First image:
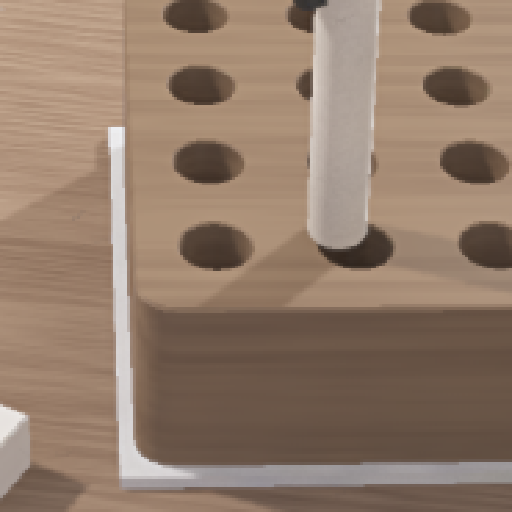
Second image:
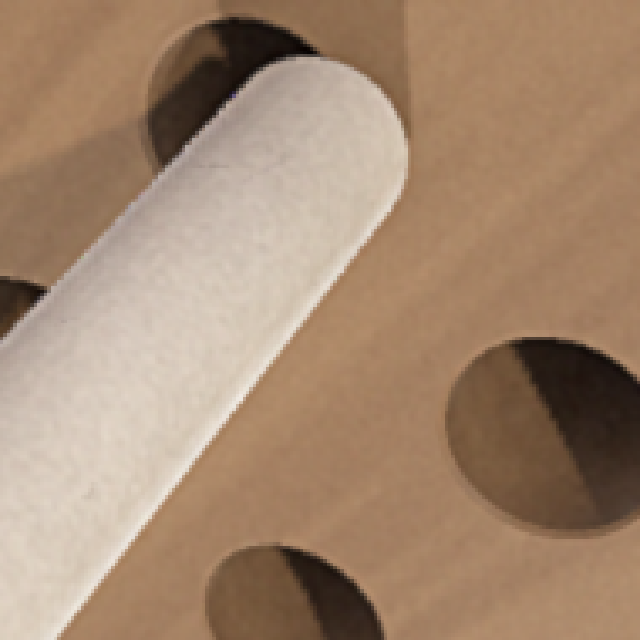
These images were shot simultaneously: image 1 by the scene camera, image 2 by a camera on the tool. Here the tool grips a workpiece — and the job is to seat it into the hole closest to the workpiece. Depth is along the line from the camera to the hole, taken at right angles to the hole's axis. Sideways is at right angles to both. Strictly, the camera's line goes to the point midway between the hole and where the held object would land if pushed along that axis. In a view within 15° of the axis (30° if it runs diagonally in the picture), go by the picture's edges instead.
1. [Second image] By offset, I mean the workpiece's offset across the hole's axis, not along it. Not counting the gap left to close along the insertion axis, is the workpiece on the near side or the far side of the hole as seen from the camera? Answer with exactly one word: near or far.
near
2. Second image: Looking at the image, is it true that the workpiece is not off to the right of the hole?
No
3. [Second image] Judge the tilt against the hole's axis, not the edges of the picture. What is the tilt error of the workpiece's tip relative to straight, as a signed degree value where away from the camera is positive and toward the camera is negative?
+2°
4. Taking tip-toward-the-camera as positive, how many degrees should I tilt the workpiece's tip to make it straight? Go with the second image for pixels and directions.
2 degrees
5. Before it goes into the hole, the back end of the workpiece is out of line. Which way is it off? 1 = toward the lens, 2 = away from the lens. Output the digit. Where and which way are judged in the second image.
1
